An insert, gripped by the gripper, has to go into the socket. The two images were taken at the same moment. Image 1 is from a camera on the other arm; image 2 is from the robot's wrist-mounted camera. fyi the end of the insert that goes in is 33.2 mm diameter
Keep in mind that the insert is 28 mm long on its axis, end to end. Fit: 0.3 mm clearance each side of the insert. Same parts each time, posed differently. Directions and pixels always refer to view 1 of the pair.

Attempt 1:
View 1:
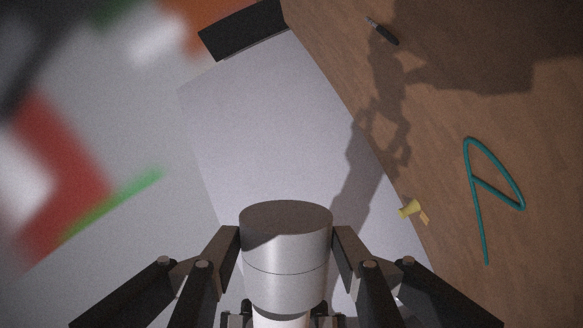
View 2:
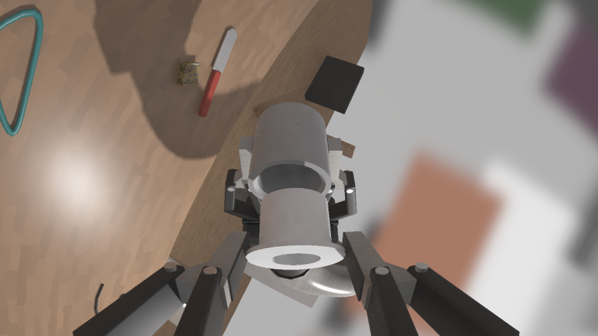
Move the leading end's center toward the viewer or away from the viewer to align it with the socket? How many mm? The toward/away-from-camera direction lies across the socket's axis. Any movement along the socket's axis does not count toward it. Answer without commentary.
0.0 mm
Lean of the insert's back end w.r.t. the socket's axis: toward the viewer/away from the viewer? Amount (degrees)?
2° toward
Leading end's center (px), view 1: x=281, y=301
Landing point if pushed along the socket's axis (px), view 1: x=281, y=286

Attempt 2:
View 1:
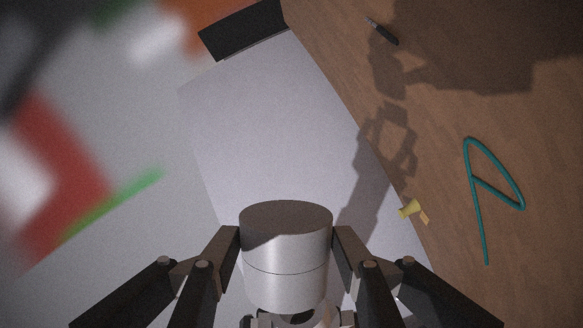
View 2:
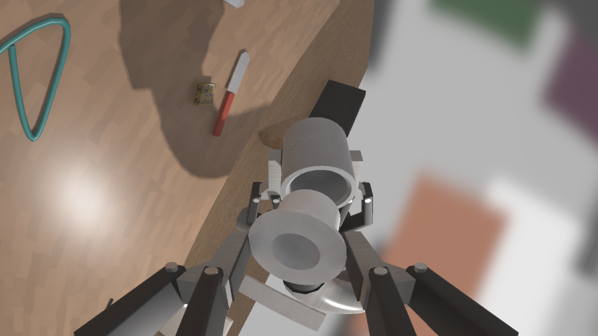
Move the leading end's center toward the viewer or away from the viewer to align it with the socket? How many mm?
0.2 mm toward
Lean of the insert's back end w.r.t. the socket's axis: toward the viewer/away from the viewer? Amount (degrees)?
22° away
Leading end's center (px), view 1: x=296, y=307
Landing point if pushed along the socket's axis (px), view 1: x=297, y=286

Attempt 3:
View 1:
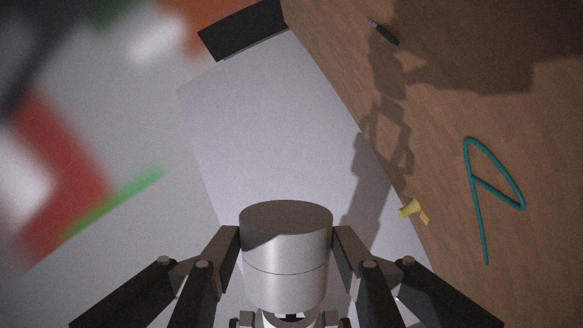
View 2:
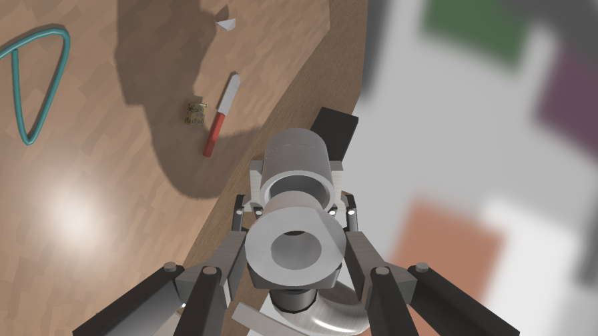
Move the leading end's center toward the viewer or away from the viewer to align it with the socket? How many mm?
0.1 mm away
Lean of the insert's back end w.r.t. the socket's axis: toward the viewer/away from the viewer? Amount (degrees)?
21° away
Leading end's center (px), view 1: x=290, y=305
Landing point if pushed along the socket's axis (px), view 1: x=290, y=286
